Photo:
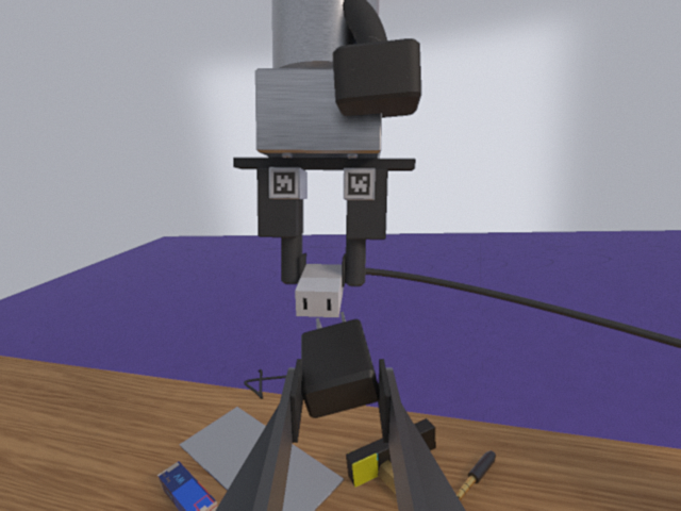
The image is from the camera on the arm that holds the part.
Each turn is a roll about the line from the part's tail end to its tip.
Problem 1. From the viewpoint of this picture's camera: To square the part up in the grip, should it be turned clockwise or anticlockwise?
clockwise
